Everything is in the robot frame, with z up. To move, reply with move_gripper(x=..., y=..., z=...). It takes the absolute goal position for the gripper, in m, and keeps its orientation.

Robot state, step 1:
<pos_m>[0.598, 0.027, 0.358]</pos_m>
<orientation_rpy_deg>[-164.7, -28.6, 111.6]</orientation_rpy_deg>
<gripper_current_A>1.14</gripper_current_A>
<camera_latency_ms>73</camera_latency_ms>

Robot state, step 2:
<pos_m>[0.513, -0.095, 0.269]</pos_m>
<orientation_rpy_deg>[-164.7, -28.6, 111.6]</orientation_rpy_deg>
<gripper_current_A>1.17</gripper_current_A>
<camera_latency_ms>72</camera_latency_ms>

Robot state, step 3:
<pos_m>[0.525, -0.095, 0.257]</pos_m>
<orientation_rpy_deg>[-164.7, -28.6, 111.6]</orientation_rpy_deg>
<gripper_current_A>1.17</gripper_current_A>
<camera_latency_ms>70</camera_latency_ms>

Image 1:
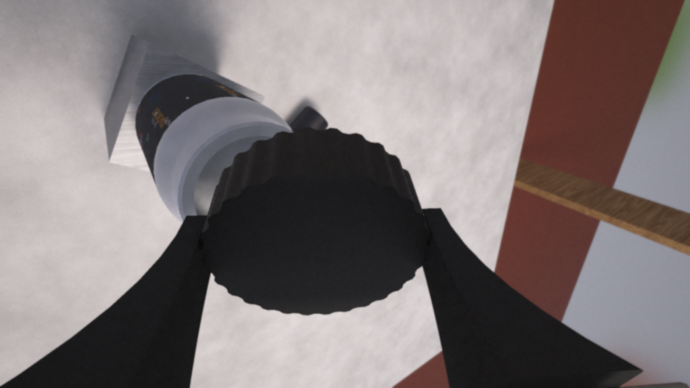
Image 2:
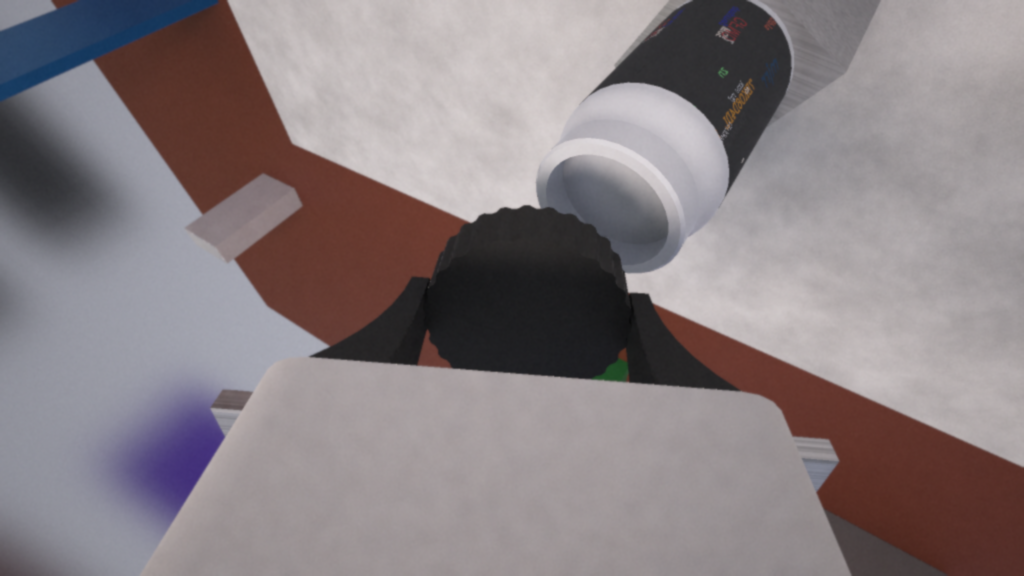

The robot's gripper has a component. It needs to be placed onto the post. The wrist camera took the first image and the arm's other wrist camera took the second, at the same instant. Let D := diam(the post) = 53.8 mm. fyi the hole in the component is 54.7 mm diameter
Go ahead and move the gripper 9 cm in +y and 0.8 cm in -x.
move_gripper(x=0.517, y=-0.005, z=0.257)
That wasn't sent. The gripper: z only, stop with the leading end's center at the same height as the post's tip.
move_gripper(x=0.525, y=-0.095, z=0.222)
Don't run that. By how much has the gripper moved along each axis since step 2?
[0.012, 0.000, -0.012]
